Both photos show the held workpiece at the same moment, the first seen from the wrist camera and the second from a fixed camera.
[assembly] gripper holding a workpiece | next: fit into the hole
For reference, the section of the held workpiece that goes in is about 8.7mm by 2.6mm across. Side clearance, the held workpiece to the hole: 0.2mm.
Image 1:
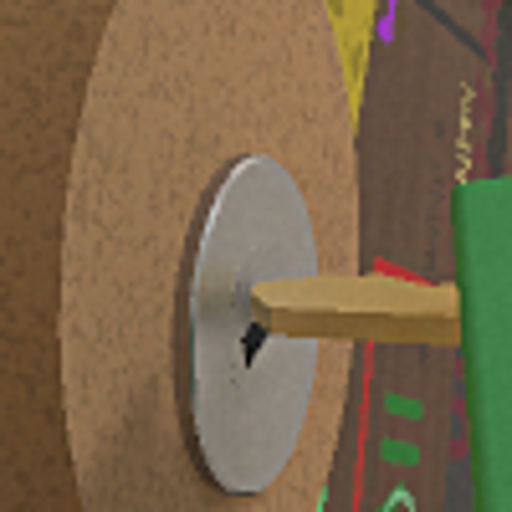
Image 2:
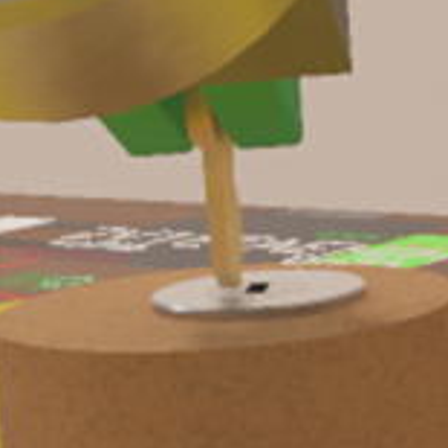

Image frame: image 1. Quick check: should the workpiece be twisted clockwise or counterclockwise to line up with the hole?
counterclockwise

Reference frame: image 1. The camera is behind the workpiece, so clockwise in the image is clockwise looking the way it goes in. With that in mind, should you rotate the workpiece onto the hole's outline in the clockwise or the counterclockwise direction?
Rotate it in the counterclockwise direction.

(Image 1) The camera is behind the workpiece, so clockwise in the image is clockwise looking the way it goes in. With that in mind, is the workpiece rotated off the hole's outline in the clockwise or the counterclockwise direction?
It's rotated off in the clockwise direction.

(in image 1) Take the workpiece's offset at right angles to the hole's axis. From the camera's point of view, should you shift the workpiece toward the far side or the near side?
The far side

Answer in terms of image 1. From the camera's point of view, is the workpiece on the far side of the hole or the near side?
The near side

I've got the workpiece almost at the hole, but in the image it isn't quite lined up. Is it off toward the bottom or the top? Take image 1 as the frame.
top

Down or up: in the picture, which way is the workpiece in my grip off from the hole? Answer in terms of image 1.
up

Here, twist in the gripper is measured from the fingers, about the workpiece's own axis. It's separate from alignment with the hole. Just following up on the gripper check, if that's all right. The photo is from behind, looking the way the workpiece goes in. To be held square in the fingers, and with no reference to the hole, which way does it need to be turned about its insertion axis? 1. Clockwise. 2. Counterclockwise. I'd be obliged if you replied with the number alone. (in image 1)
2

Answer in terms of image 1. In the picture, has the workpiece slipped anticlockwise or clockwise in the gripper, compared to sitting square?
clockwise

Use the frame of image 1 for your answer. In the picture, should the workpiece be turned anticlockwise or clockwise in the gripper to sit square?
anticlockwise
